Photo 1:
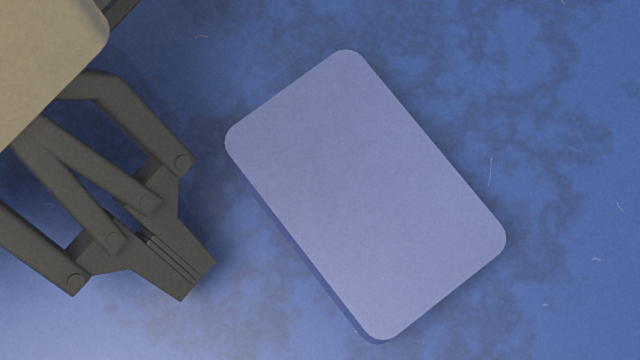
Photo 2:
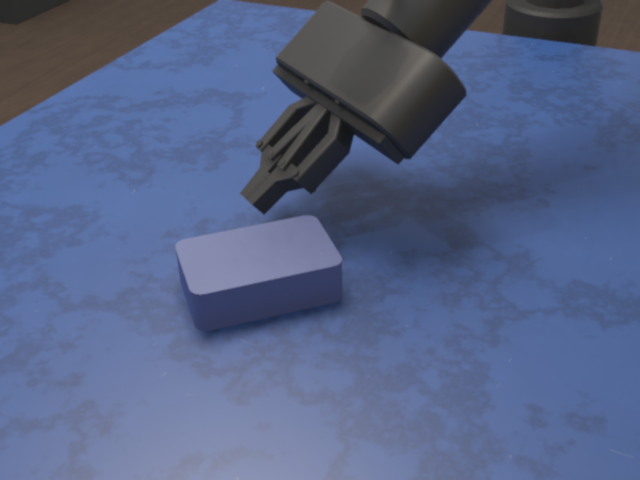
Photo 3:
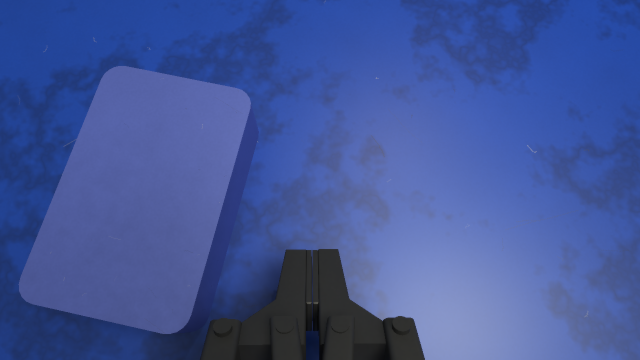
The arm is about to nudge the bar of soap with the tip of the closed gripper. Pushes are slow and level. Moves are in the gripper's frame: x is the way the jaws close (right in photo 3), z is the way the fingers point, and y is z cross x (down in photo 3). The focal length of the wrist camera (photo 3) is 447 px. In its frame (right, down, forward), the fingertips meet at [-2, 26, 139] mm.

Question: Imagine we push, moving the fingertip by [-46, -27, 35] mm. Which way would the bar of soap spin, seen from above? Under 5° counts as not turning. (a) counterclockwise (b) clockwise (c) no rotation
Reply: a

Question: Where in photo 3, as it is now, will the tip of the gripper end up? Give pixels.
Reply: [174, 132]
